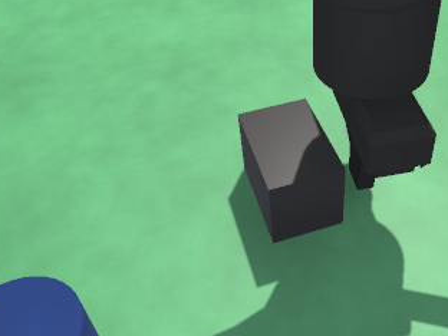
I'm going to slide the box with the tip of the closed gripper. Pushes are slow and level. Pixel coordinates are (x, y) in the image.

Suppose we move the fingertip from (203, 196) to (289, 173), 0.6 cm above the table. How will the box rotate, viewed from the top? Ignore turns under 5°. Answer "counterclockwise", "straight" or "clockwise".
clockwise
